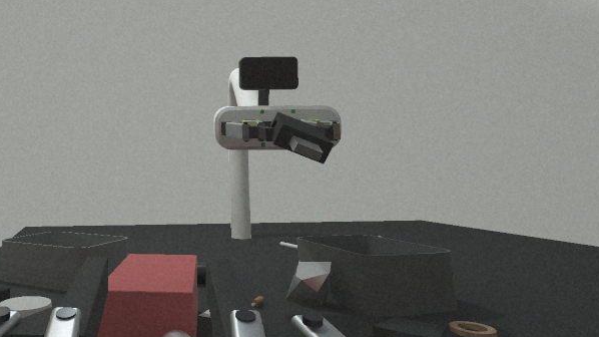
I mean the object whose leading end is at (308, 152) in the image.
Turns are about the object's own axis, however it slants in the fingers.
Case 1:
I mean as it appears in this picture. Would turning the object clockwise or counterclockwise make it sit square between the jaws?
Counterclockwise

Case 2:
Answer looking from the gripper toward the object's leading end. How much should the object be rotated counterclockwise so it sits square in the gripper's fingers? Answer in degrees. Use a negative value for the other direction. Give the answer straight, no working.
-23

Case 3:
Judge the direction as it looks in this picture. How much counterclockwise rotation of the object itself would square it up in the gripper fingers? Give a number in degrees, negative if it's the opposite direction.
23
